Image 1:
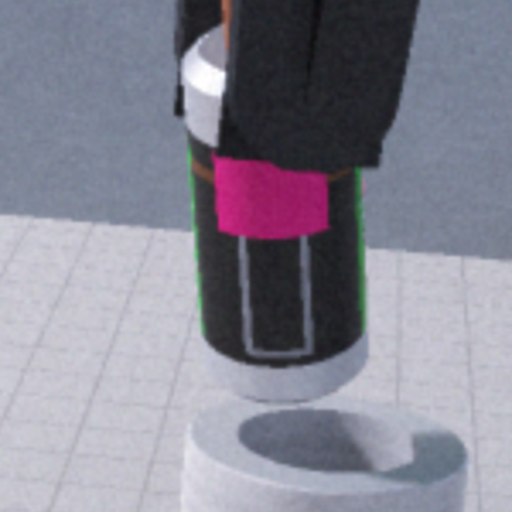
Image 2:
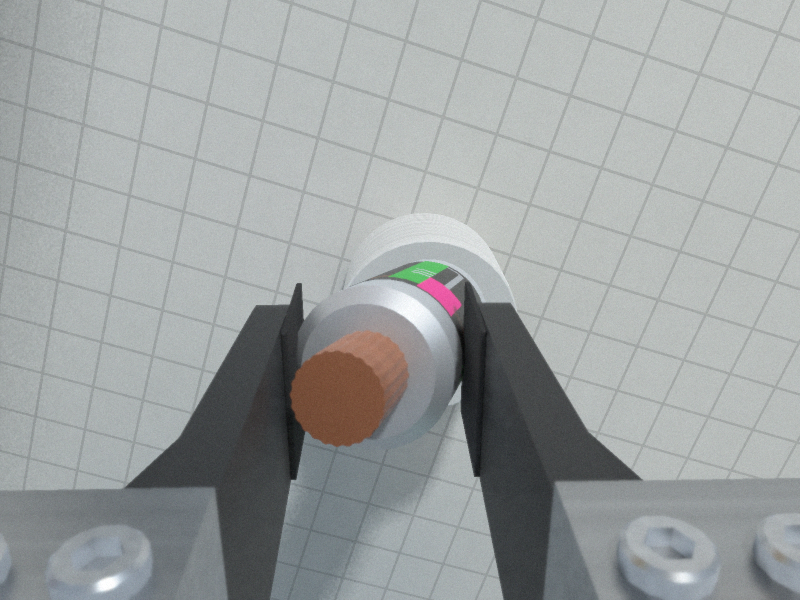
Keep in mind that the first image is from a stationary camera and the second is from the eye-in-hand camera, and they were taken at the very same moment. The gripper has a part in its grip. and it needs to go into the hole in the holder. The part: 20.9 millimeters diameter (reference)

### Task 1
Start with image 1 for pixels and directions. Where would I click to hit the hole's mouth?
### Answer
(328, 439)

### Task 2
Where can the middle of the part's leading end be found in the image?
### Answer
(286, 367)

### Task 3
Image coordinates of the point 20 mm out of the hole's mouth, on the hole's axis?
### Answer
(341, 289)

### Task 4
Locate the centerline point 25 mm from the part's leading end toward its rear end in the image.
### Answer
(277, 195)

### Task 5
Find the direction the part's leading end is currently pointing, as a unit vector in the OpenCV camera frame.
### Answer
[0.05, 0.89, 0.45]

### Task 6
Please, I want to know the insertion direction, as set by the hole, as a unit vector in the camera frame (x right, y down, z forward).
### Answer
[-0.08, 0.98, 0.20]

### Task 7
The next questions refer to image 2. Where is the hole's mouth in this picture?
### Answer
(427, 328)

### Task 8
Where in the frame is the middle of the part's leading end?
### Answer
(431, 315)

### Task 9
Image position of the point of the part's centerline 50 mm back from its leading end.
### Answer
(356, 381)

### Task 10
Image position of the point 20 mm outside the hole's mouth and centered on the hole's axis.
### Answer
(432, 369)

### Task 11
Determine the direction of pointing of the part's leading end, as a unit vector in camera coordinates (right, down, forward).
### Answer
[0.22, -0.13, 0.97]

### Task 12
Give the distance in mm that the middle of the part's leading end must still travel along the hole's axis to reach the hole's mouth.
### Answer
9.7 mm

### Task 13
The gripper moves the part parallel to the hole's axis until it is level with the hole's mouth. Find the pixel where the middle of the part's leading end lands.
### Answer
(429, 298)

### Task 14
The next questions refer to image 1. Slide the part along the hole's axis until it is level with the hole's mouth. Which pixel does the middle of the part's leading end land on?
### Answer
(280, 439)

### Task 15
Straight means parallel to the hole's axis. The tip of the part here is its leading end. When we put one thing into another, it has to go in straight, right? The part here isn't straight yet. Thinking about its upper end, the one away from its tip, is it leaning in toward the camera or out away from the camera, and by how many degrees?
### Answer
In toward the camera, 16 degrees.

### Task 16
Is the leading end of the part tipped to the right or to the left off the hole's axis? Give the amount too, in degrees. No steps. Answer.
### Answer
Right, 6°

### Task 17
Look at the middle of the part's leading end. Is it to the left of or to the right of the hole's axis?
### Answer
Left

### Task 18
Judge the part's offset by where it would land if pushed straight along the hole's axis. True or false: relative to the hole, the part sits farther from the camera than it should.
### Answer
False

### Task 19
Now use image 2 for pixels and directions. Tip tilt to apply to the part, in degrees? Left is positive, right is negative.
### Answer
+11°

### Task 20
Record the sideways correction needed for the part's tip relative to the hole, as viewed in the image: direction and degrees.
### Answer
Left, 11°
